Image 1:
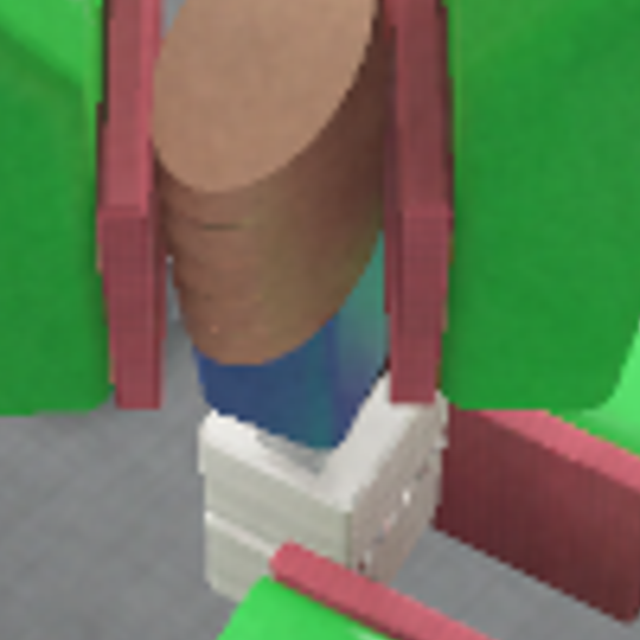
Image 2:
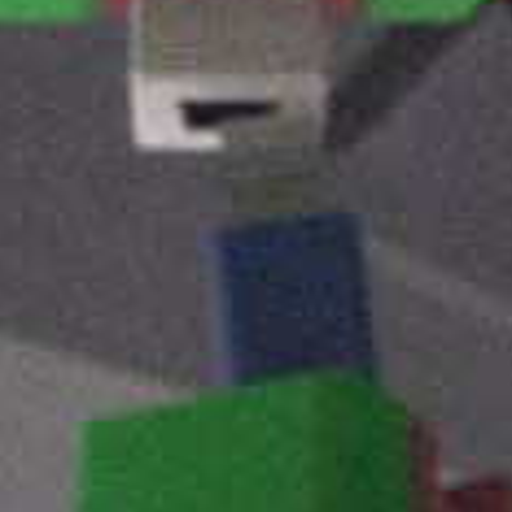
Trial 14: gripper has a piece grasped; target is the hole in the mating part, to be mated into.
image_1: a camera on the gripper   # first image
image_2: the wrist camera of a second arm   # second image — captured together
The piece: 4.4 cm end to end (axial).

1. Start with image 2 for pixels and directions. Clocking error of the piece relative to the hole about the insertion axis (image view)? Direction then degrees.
CCW 7 deg
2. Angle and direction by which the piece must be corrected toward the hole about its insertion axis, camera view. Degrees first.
7° clockwise
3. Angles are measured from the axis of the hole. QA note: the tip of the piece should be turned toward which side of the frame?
Right
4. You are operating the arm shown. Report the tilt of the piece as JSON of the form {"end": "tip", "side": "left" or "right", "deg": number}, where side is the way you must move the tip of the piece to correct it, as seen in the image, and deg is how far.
{"end": "tip", "side": "right", "deg": 6}
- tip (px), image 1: [309, 417]
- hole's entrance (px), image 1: [328, 388]
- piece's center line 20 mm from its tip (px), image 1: [290, 272]
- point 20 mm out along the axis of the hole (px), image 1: [333, 214]
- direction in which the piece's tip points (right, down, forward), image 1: [0.05, 0.24, 0.97]
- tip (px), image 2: [270, 129]
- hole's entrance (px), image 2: [229, 116]
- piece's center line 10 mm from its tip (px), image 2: [286, 255]
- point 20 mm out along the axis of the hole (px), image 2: [229, 375]
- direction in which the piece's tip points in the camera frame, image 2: [-0.10, -0.92, 0.38]
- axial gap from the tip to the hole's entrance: 1 mm
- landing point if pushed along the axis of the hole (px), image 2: [269, 113]
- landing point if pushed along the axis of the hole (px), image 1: [309, 427]
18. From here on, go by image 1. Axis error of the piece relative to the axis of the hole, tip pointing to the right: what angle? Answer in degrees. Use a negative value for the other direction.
3
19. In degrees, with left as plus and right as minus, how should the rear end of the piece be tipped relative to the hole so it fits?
-3°
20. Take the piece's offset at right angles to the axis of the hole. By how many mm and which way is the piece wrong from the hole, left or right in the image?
1 mm left
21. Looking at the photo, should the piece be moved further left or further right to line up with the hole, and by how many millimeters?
Further right, 1 mm
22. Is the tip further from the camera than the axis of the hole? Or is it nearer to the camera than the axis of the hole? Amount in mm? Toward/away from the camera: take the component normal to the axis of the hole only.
nearer, 3 mm
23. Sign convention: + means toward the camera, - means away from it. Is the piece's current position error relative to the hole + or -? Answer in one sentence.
The error is +.
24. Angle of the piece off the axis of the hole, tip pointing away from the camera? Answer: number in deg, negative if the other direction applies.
5
